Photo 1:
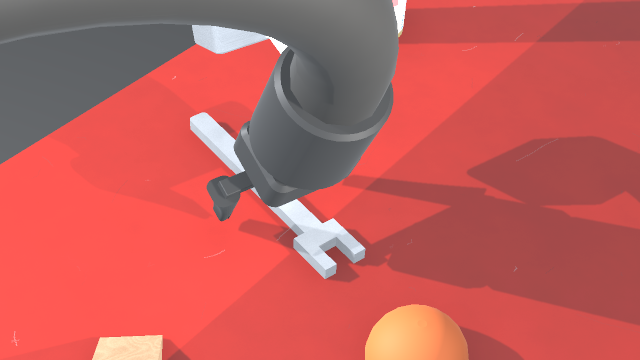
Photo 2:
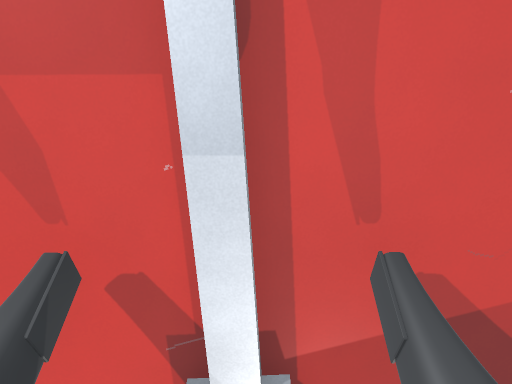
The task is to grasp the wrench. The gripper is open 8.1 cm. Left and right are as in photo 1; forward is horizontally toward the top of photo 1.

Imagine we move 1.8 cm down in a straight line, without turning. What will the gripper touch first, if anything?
The table
